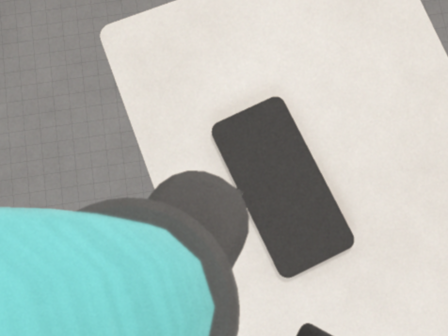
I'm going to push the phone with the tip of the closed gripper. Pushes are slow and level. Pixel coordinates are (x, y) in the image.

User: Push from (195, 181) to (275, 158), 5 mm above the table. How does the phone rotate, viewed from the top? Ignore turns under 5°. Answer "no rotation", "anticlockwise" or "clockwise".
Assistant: clockwise
